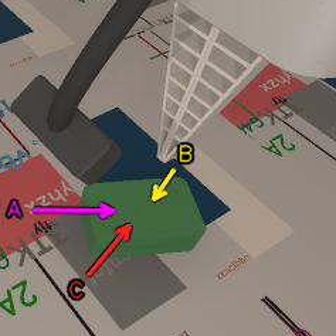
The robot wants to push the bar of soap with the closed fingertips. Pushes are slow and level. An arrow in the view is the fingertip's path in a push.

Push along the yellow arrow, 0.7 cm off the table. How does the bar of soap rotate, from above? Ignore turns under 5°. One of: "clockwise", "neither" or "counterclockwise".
clockwise
